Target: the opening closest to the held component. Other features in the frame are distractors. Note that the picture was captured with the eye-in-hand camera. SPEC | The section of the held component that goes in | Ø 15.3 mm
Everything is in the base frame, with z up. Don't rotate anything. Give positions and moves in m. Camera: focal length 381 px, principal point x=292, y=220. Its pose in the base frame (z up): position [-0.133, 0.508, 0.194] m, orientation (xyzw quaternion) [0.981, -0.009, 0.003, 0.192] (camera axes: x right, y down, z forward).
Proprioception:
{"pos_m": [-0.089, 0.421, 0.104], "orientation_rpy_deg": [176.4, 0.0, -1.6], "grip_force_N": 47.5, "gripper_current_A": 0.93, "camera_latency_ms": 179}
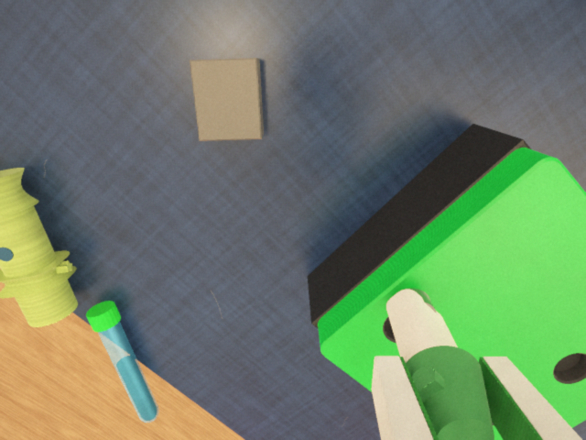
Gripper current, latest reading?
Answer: 0.93 A
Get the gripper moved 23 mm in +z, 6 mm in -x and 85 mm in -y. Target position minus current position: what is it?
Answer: [-0.006, -0.085, 0.023]
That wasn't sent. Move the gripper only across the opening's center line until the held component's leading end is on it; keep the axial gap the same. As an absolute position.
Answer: [-0.090, 0.408, 0.104]
